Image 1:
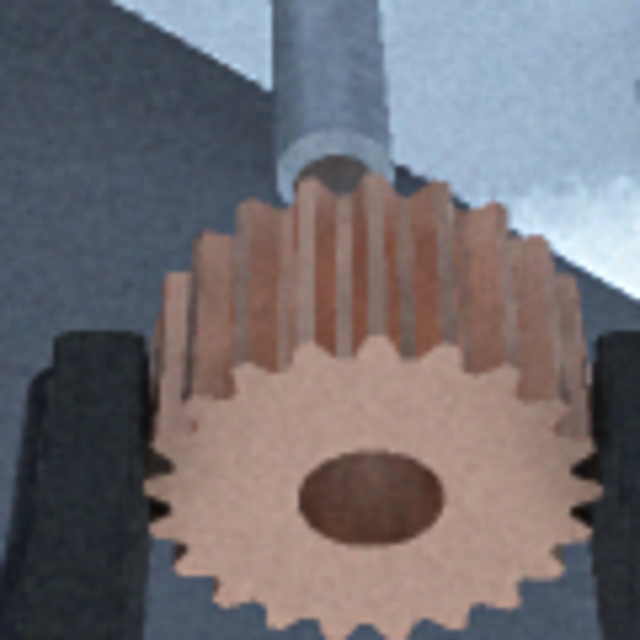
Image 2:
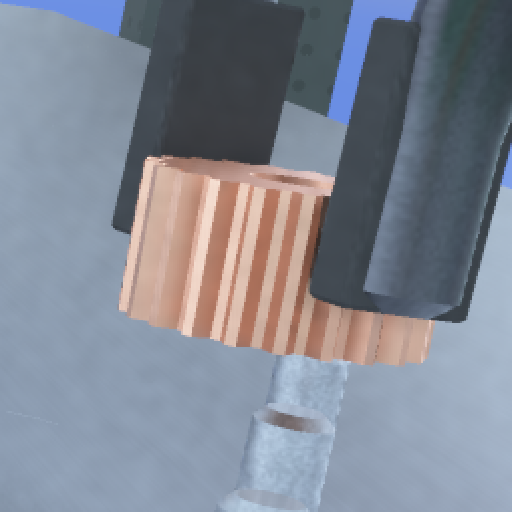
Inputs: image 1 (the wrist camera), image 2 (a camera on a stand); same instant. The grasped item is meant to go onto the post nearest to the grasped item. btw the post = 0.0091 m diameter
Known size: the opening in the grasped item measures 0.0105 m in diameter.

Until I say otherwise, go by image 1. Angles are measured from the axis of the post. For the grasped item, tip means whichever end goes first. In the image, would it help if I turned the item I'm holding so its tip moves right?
No
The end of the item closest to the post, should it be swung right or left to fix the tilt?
It should be swung left.
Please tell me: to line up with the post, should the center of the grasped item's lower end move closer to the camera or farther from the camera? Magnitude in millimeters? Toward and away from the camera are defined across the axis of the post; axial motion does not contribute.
Closer, 7 mm
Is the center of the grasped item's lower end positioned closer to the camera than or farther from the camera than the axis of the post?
Farther
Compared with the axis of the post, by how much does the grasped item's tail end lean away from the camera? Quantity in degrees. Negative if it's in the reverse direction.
0
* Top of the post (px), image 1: [335, 187]
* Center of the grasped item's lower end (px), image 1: [368, 336]
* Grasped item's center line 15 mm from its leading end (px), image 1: [371, 484]
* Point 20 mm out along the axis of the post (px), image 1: [346, 373]
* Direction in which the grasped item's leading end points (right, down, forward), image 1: [0.00, -0.73, 0.68]
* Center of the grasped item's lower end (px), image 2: [269, 331]
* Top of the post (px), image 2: [296, 410]
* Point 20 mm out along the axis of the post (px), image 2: [336, 234]
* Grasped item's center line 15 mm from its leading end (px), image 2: [296, 195]
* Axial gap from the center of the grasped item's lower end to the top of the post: 9 mm
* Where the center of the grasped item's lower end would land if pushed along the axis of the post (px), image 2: [252, 411]
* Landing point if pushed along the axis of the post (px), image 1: [362, 256]
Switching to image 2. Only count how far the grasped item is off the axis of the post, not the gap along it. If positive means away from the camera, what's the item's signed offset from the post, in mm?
-6 mm
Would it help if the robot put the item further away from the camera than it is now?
Yes
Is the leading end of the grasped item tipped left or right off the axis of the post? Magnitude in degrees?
Right, 1°
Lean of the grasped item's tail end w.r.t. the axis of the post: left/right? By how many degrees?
Left, 1°
